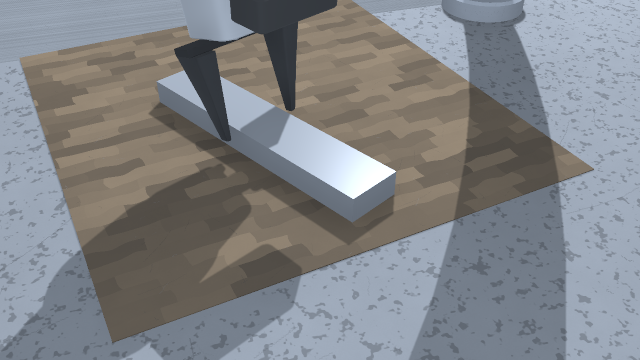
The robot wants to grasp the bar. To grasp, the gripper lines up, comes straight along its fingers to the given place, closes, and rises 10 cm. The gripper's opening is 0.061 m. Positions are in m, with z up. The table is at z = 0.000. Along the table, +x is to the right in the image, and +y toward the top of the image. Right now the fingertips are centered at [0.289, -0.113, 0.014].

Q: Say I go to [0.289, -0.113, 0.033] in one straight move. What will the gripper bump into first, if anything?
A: Nothing
